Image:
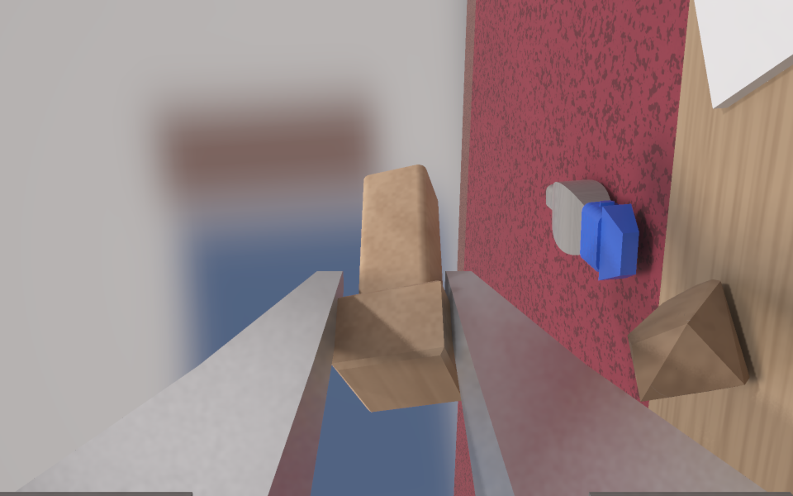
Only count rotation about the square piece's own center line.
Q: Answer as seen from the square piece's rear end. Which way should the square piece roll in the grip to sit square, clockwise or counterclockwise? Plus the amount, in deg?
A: 17 deg clockwise

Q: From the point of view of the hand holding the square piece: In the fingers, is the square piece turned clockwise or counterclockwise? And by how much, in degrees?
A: 17 deg counterclockwise

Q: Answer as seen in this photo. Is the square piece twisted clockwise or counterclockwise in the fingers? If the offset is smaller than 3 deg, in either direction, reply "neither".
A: counterclockwise
